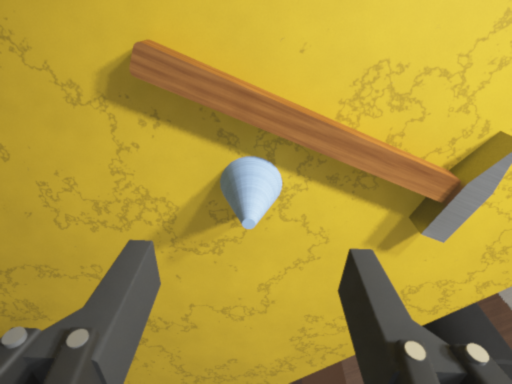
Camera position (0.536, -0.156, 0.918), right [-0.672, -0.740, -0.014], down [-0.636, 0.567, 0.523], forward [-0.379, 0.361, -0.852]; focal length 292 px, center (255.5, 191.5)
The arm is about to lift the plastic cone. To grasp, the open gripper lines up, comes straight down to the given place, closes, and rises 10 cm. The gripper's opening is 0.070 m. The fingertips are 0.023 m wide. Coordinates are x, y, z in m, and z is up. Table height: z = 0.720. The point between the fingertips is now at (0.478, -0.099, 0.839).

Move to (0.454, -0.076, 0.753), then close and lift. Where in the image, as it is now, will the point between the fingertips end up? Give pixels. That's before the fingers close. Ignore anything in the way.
(253, 208)

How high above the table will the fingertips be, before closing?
0.033 m

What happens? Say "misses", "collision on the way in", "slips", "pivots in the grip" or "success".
success
